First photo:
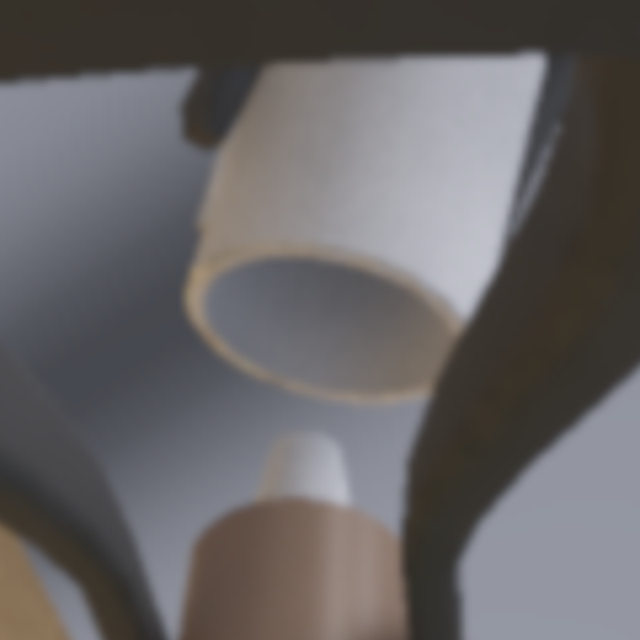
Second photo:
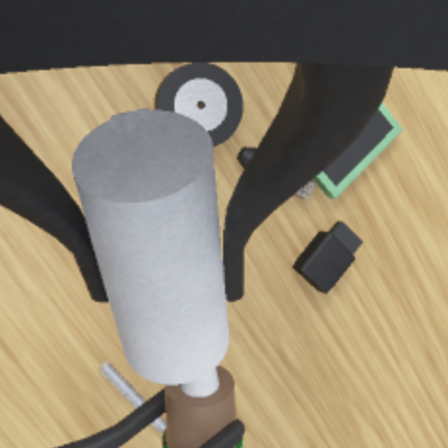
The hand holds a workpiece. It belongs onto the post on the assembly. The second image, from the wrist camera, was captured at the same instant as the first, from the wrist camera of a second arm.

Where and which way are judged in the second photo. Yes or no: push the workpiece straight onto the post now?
No. Tilt the workpiece's back end 4° to the right and 17° further from the camera, pivoting on its leading end. Shift the workpiece 4 mm to the right and 5 mm further from the camera. Then push it straight on.
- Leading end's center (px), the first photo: x=328, y=329
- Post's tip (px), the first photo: x=305, y=454
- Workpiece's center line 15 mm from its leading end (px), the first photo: x=377, y=150
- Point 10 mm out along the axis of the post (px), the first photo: x=311, y=349
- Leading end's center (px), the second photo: x=175, y=340
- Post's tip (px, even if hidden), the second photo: x=197, y=344
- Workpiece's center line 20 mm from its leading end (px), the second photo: x=162, y=267
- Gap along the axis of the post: 5 mm
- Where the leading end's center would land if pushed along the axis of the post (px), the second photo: x=177, y=363
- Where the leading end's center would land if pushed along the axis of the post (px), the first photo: x=325, y=386
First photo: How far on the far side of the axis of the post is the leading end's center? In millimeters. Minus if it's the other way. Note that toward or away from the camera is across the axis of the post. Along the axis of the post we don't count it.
-7
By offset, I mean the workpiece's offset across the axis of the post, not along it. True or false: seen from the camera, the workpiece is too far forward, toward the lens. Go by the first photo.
True
